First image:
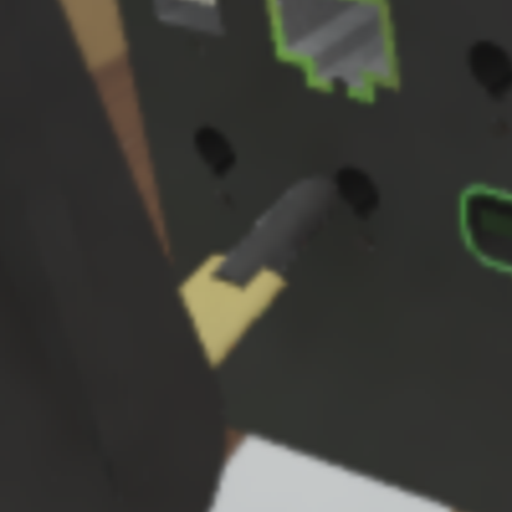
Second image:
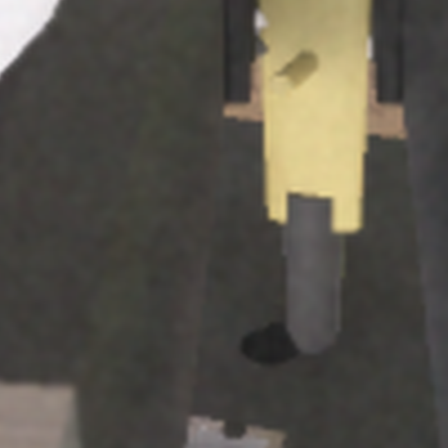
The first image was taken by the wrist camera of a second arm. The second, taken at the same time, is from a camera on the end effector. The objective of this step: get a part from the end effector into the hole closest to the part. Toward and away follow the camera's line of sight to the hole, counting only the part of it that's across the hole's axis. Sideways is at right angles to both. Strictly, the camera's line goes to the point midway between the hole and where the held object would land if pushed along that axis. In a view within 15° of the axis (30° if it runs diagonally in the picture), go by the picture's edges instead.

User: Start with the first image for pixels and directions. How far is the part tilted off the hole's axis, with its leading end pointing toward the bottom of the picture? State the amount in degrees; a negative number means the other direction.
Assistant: -9.0

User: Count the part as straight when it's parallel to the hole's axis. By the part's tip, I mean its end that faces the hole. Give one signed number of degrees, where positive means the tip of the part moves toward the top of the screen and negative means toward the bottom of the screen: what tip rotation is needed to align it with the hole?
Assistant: -9.0

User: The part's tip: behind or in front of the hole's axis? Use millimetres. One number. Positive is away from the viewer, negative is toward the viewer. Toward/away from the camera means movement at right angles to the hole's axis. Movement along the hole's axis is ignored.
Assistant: 3.1
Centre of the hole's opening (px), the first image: (357, 189)
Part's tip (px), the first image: (325, 187)
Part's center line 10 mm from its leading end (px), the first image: (262, 255)
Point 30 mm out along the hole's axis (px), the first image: (129, 365)
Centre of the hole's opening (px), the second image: (270, 346)
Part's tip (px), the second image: (313, 346)
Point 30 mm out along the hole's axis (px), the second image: (268, 47)
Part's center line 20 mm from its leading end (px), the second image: (313, 135)
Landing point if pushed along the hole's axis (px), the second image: (313, 349)
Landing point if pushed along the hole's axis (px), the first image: (327, 185)

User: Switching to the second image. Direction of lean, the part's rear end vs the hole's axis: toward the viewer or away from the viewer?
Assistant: Away
